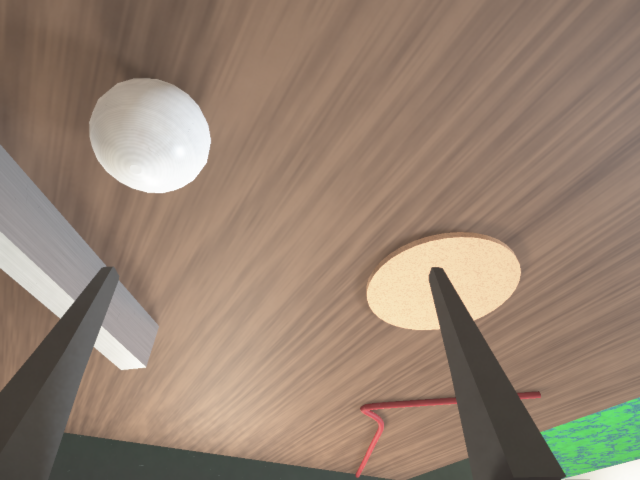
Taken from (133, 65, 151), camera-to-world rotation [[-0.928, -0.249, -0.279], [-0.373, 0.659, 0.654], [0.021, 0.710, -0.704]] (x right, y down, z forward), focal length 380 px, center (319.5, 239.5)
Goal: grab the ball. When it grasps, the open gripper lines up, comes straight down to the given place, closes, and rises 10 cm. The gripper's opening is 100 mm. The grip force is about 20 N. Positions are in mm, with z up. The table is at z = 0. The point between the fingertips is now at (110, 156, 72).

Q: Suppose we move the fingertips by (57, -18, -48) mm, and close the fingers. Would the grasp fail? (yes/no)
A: yes

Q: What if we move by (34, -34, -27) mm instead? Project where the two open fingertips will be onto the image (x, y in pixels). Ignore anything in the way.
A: (22, 96) and (374, 101)

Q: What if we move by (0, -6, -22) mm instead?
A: (139, 212) and (424, 214)
